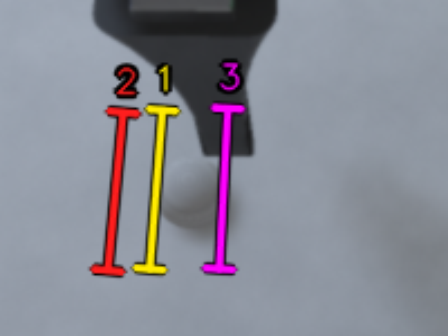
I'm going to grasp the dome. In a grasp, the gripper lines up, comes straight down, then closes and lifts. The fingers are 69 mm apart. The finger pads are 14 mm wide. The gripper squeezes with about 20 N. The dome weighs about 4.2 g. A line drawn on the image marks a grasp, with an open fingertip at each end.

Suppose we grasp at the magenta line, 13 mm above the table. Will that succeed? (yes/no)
no
